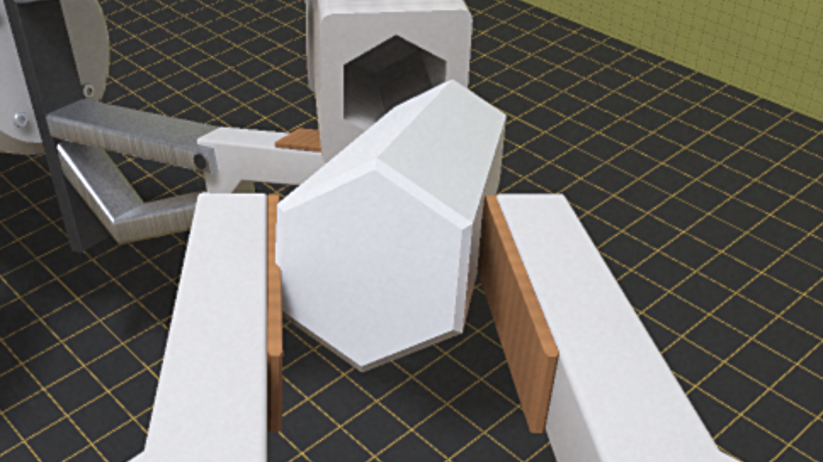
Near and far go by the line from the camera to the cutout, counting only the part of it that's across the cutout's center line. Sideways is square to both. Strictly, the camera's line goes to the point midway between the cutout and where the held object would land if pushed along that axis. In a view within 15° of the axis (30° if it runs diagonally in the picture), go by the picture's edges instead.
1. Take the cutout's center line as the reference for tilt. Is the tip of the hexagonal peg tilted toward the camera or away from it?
away
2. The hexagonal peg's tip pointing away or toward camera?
away
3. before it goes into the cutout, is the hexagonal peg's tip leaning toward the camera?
no
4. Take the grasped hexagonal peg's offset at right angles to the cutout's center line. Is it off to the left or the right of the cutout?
right
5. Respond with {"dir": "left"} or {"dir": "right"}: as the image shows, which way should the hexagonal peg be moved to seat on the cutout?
{"dir": "left"}
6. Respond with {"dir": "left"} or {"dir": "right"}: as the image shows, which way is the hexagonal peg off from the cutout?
{"dir": "right"}
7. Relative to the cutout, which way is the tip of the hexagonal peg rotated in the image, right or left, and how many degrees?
Right, 8.5 degrees
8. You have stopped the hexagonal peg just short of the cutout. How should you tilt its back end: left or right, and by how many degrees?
Right, 8.5°
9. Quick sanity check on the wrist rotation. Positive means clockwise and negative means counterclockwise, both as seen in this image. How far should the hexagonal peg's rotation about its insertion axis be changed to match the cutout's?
-2.2°
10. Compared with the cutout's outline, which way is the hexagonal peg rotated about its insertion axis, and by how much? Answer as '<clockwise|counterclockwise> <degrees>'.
clockwise 2.2
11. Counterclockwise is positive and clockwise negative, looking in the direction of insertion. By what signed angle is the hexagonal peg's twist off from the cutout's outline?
-2.2°
